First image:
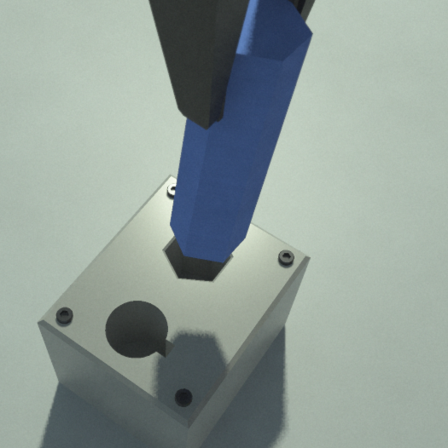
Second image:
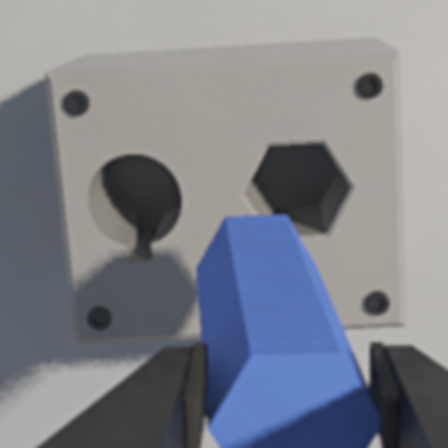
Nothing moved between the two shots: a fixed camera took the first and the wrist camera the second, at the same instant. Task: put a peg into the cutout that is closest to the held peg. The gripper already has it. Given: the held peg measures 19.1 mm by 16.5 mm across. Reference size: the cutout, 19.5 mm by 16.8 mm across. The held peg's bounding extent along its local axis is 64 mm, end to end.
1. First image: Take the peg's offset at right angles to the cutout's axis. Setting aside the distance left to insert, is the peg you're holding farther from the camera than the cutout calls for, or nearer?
Nearer
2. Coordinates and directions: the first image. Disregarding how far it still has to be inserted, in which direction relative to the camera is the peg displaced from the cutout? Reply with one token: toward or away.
toward
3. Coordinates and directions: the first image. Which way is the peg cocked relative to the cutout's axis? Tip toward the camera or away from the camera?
toward
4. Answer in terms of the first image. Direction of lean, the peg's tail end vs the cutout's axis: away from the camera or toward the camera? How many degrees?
2.7° away
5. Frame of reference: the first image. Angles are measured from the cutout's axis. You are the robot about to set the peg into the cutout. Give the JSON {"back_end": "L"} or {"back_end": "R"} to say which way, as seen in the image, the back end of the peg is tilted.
{"back_end": "R"}
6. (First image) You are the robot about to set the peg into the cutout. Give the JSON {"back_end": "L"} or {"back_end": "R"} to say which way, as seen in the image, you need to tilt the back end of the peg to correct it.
{"back_end": "L"}
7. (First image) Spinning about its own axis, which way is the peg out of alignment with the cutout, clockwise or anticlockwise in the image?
It's out clockwise.
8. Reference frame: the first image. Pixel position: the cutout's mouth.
(197, 253)
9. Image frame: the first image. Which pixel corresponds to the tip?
(207, 231)
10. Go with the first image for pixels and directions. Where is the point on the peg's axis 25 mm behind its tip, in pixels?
(223, 167)
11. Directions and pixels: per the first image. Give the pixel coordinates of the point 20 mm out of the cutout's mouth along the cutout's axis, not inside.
(201, 216)
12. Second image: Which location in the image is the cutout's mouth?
(297, 191)
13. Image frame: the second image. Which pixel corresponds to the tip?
(255, 266)
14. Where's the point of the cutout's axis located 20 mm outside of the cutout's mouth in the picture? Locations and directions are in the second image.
(300, 212)
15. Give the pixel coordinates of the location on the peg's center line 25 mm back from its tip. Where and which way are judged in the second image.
(268, 314)
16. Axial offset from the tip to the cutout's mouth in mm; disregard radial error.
28 mm
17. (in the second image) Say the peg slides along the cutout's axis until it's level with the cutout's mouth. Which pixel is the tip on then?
(257, 229)
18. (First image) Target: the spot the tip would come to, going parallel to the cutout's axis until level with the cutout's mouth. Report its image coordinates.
(201, 284)
